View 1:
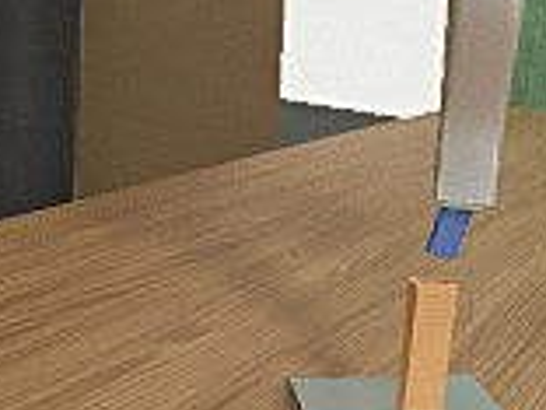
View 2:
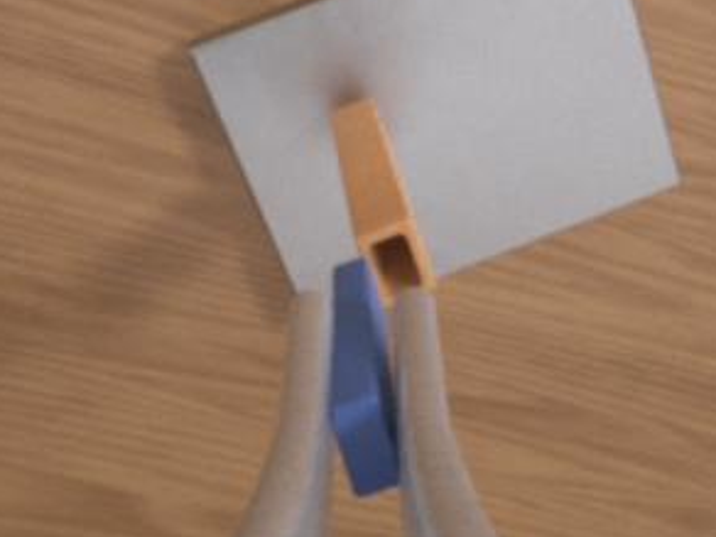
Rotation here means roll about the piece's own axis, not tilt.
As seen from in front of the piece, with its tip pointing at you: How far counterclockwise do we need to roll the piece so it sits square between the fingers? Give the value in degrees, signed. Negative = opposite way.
16
